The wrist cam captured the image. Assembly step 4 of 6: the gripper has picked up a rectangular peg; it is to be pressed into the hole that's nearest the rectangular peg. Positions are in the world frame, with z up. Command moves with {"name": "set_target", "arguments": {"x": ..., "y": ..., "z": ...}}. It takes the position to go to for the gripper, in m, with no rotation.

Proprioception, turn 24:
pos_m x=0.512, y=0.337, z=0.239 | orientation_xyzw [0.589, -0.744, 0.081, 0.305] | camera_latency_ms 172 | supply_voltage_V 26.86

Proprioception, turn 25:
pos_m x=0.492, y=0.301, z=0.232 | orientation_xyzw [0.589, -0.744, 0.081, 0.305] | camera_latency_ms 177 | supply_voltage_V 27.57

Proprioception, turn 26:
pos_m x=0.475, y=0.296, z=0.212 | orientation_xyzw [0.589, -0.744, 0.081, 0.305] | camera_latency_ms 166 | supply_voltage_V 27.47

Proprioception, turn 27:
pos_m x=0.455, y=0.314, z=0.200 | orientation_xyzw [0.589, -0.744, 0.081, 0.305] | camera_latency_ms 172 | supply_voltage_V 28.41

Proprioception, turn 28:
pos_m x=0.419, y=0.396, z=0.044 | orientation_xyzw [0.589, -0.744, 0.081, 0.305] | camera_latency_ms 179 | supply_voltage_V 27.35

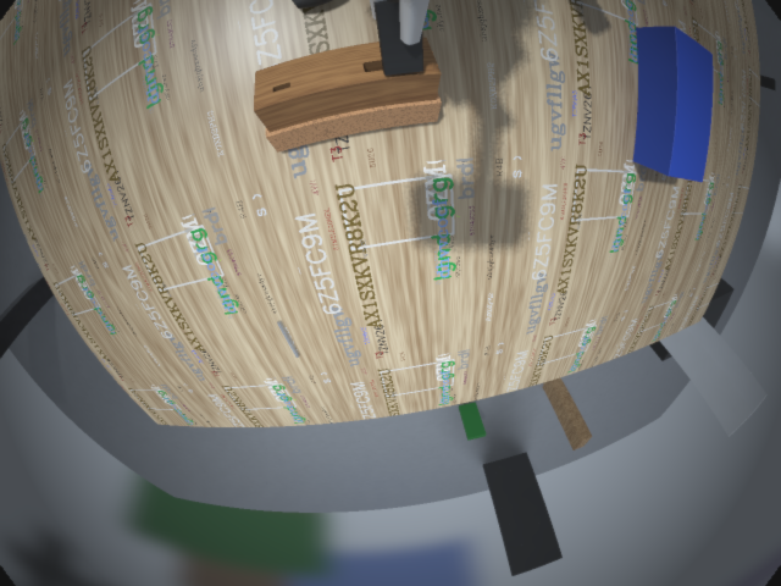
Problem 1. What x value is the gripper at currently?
0.419 m
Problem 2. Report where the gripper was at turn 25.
x=0.492, y=0.301, z=0.232
